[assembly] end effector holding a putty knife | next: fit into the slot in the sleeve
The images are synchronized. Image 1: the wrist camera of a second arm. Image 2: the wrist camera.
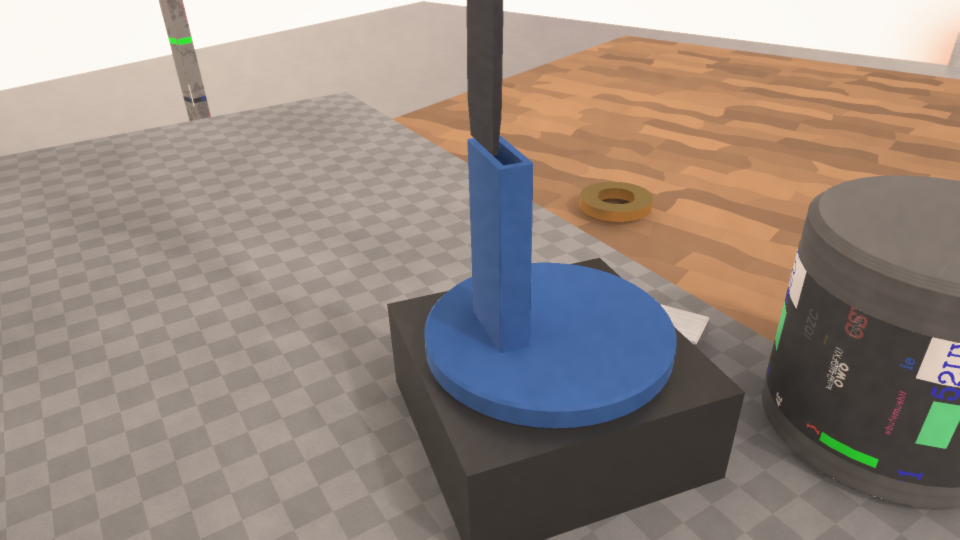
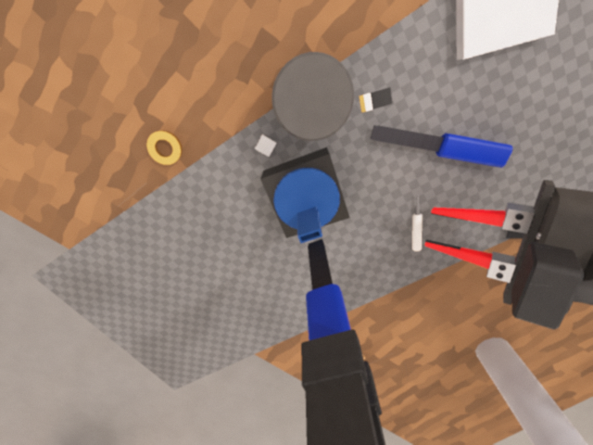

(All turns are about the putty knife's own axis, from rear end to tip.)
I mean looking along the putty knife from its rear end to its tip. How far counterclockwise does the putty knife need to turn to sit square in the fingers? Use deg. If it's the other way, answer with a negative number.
0
